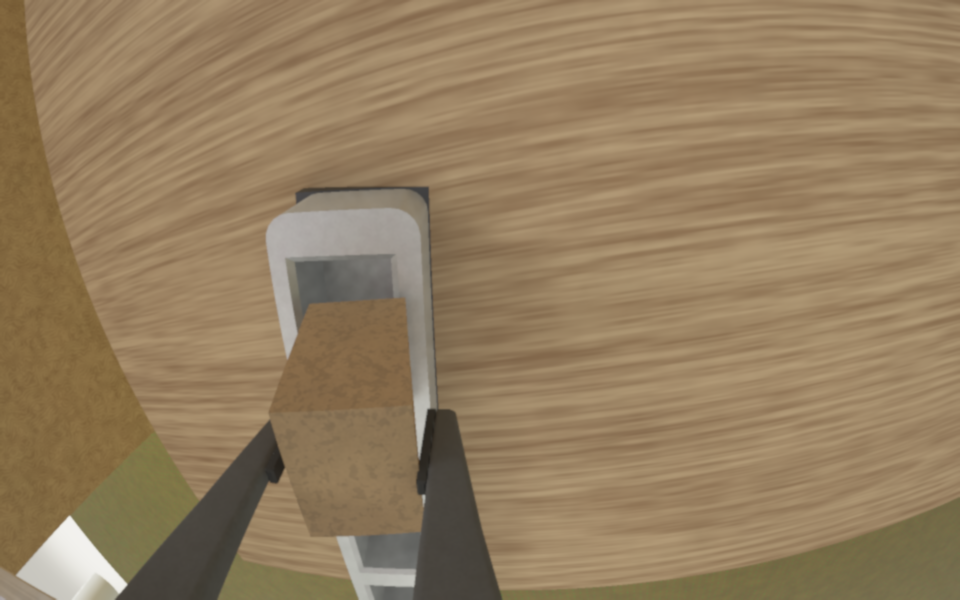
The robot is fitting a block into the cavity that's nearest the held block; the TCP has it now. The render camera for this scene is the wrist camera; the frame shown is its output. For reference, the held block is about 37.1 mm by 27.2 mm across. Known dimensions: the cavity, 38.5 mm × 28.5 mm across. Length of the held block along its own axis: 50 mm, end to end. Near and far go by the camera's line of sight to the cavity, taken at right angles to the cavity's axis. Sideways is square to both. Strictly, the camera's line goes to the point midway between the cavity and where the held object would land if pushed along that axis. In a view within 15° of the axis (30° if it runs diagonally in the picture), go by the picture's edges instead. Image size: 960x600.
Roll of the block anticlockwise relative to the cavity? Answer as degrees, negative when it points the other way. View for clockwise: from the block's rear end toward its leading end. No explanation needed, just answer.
0.0

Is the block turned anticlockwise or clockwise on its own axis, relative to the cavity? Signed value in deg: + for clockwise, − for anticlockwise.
0.0

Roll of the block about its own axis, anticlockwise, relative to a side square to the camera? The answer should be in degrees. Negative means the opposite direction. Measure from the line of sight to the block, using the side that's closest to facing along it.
11.9

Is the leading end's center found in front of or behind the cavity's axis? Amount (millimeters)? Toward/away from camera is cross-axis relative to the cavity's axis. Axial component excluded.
6 mm behind

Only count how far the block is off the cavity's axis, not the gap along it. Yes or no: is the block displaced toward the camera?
No

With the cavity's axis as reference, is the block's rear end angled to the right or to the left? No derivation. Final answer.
Right

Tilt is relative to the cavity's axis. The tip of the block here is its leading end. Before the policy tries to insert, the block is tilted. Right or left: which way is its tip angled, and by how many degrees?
Left, 6.5 degrees
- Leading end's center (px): (364, 358)
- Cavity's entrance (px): (347, 324)
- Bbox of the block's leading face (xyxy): [309, 297, 414, 411]
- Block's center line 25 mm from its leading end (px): (359, 409)
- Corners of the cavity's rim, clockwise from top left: (292, 263), (389, 260), (400, 379), (312, 379)
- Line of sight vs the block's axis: 30.7 deg
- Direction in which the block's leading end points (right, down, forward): [-0.17, -0.39, 0.90]
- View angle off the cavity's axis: 29.7 deg
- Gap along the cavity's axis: 3 mm
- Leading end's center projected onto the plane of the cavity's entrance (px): (366, 352)
